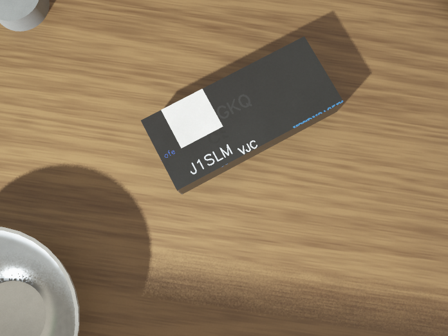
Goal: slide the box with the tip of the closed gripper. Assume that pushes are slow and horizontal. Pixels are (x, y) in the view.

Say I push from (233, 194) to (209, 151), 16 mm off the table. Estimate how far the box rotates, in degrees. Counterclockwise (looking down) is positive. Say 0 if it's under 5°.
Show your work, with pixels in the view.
In the view, it goes mostly up.
The center of mass is at (242, 115).
The push's line passes left of the center of mass.
Pushing up, left of the center of mass, turns it clockwise.
Answer: -18
